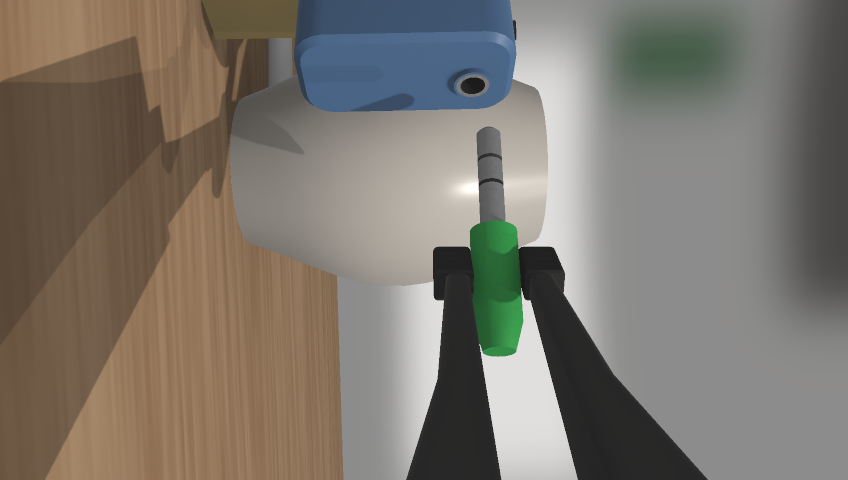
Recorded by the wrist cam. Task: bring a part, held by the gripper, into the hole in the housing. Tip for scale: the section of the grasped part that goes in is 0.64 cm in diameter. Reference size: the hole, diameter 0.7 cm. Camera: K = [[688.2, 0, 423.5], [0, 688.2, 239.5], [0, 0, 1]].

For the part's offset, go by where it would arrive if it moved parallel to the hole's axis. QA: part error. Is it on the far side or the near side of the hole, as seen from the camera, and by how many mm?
Near side, 2.1 mm
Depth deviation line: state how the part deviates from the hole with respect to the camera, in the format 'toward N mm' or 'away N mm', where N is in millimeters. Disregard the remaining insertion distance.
toward 2.1 mm
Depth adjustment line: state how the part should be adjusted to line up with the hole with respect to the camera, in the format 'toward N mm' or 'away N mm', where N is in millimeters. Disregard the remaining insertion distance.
away 2.1 mm
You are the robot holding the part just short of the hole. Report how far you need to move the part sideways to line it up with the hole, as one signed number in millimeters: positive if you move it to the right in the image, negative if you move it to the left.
-3.1 mm
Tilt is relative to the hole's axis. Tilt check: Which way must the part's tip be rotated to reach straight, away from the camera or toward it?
The tip must be rotated 2° away from the camera.
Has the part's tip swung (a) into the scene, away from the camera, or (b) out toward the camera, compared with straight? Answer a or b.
b
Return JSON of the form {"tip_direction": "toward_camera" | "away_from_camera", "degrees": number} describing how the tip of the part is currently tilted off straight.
{"tip_direction": "toward_camera", "degrees": 2}
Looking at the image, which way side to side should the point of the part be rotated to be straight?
Left
